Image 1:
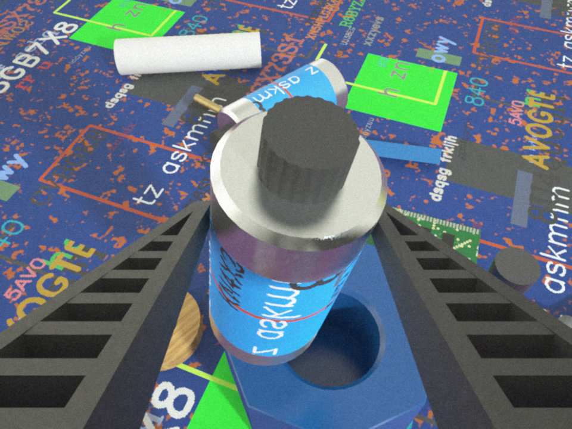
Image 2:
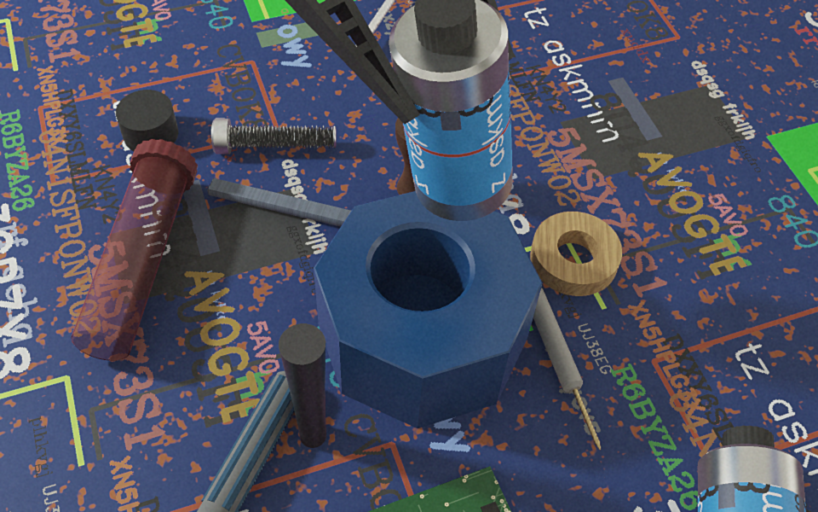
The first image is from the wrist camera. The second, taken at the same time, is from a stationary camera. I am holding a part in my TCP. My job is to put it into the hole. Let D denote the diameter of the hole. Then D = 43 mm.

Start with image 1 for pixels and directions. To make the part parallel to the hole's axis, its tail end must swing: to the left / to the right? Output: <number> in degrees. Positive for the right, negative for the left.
-8

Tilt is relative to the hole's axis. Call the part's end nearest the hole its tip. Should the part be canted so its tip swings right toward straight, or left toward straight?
Right

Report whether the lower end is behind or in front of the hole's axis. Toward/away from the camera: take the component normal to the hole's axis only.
in front

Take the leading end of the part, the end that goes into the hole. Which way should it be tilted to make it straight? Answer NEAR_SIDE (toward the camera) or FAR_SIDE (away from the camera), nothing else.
NEAR_SIDE

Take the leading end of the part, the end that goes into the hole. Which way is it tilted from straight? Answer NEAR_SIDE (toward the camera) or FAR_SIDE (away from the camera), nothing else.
FAR_SIDE

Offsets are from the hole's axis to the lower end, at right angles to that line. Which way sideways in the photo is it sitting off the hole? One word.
left

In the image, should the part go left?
No
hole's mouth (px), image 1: [329, 333]
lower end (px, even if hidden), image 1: [264, 311]
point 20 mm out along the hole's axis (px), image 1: [333, 312]
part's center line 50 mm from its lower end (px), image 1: [282, 244]
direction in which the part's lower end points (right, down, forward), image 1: [-0.14, 0.55, 0.83]
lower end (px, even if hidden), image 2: [463, 183]
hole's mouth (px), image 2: [420, 265]
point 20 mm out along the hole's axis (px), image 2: [422, 238]
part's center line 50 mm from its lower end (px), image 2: [455, 102]
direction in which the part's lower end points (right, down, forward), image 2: [0.11, 0.53, 0.84]
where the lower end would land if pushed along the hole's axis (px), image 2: [457, 227]
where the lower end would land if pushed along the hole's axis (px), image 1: [267, 344]
